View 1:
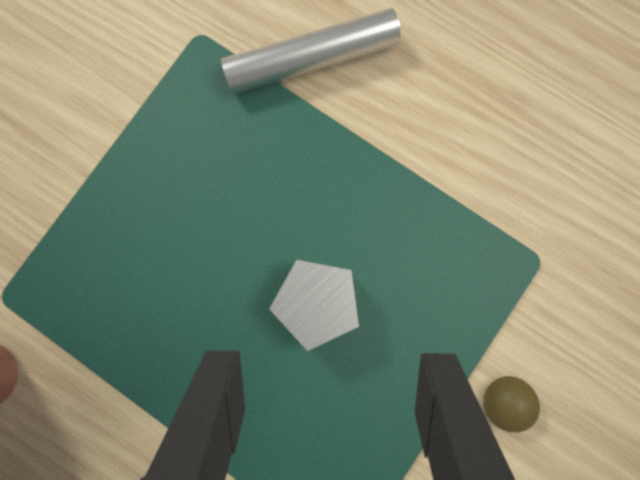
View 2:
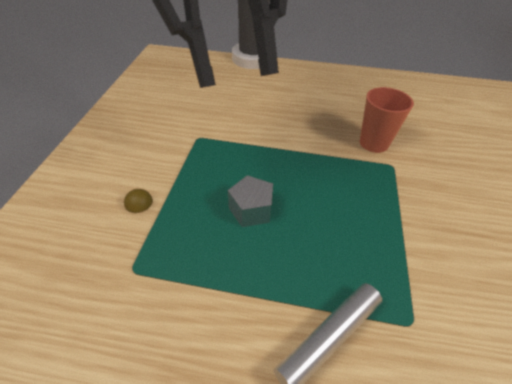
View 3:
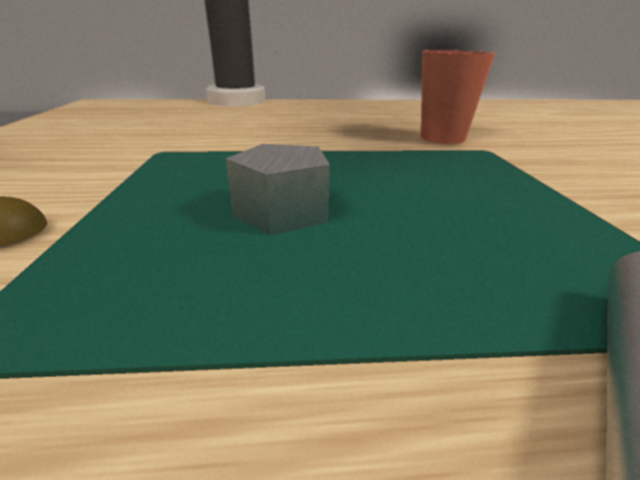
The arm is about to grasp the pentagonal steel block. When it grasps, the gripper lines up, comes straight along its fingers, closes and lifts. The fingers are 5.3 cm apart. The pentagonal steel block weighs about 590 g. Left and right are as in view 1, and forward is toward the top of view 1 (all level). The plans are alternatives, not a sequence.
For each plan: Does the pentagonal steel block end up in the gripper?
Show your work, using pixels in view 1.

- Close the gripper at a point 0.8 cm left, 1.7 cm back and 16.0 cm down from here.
Open fingertips: (278, 354) and (357, 355)
Their height above the table: 1.7 cm
Way in: clear.
The fingers overlap it by 0.8 cm from their tips.
They meet a corner or a slope.
That's too steep for friction to hold.
Answer: No

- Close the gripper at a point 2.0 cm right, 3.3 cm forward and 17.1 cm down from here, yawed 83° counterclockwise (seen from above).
Open fingertips: (353, 316) and (363, 241)
Their height above the table: 0.7 cm
Way in: a finger hits the pentagonal steel block at (358, 326).
Answer: No
